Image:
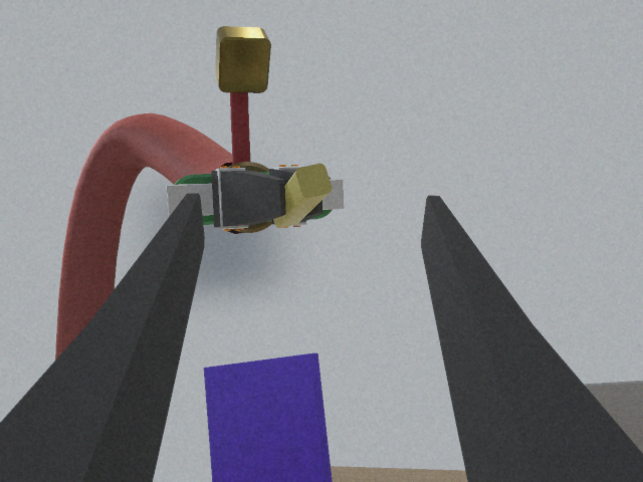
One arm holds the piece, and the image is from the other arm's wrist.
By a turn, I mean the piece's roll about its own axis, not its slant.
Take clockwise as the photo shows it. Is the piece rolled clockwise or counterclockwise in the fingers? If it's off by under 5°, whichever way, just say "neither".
Counterclockwise

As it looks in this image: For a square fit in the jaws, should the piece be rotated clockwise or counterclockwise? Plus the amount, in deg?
11° clockwise

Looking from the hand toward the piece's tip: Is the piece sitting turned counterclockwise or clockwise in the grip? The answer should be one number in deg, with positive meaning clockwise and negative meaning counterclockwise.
11
